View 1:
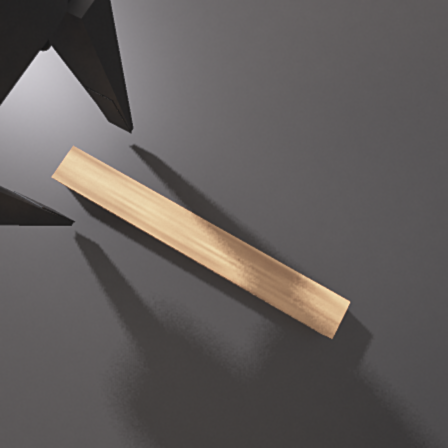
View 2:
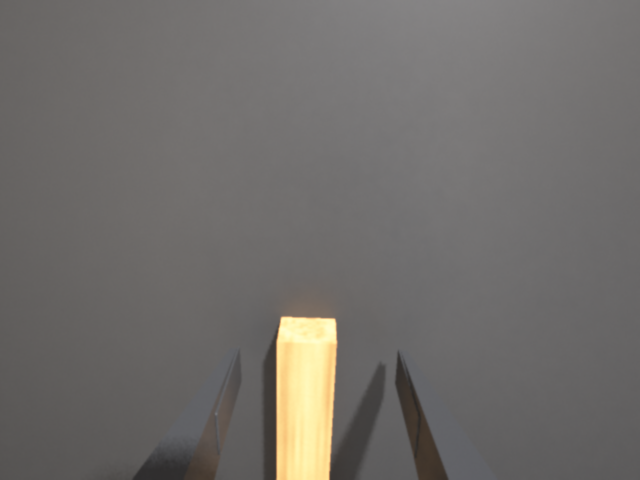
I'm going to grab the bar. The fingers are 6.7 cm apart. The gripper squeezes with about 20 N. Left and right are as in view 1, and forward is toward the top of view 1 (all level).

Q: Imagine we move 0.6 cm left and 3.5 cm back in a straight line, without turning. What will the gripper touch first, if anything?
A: The bar
